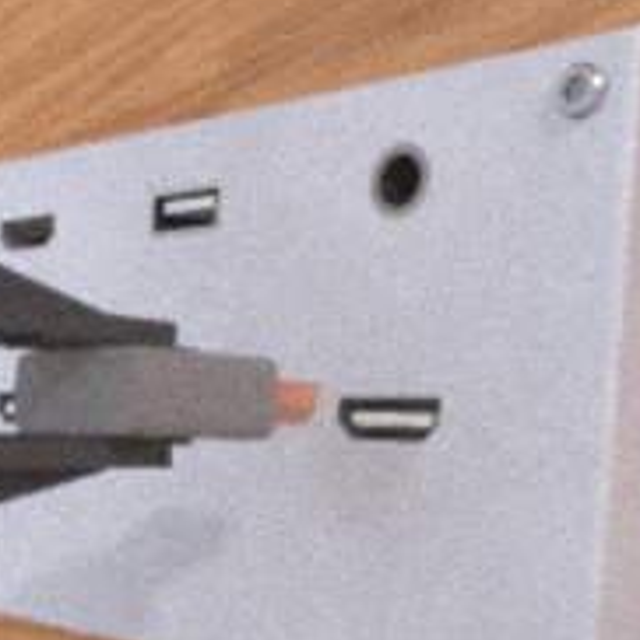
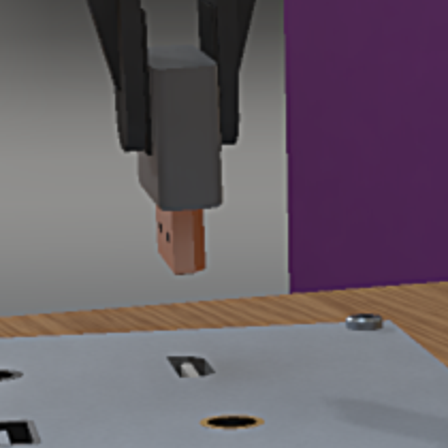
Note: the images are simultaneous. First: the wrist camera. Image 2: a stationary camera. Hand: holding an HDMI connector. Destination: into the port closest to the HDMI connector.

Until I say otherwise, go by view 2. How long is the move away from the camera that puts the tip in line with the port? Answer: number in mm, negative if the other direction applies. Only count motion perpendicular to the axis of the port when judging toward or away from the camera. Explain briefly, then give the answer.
View 2: tip at (182, 263), port at (191, 366)
View 1: tip at (274, 404), port at (386, 419)
Let g be the gap along the axis, d the offset away from view 2's camera, and s the offset to the right in view 2
s ≈ -0.8 mm
In view 2 it looks 13.5 mm out along the axis: 0.98 g + 0.2 d = 13.5
In view 1 it looks 12.2 mm out along the axis: 0.62 g - 0.78 d + 0.11 s = 12.2
Solving: g = 14.6 mm, d = -4.1 mm
Final answer: 4.1
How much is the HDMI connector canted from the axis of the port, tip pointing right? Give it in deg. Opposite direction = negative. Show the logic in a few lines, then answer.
Tip at (182, 263)
20 mm back along its center line: (176, 112)
If it were straight, that would be at (179, 111)
The difference has a component of 3.1 px left
At about 7.71 px/mm, that's 3.1 / 7.71 = 0.4 mm
Its back end leans asin(0.4 / 20) = 1° that way, so its tip points right
Final answer: 1
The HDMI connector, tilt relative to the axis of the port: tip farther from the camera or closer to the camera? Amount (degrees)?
farther, 4°
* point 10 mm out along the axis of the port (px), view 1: (329, 418)
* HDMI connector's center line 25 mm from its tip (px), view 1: (90, 392)
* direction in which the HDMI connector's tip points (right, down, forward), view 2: [0.05, 0.98, 0.19]
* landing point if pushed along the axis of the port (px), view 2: (185, 372)
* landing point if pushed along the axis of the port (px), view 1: (359, 406)
